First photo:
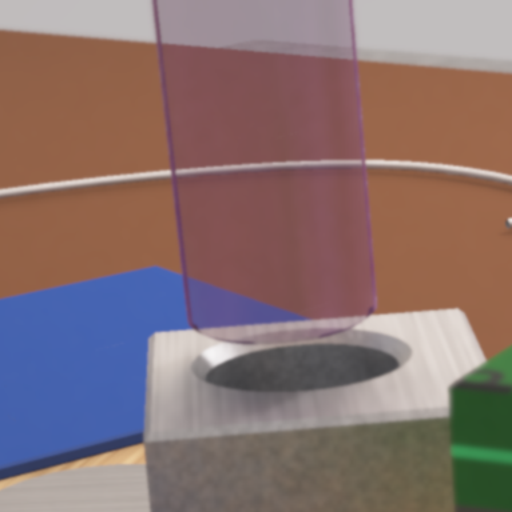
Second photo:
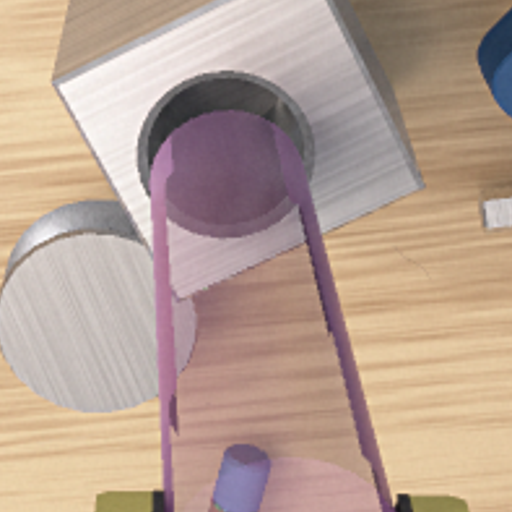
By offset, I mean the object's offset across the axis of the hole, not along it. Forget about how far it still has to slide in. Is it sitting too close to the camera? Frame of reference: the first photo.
No
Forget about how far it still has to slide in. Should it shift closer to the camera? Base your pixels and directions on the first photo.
Yes
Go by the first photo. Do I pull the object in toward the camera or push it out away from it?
Pull it in toward the camera, 0.9 mm.
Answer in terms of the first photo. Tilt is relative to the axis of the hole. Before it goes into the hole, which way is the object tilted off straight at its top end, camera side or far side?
Camera side
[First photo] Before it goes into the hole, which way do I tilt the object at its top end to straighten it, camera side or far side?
Far side
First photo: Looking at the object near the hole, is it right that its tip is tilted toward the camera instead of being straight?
No
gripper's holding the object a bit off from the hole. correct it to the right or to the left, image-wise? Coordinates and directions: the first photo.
to the right
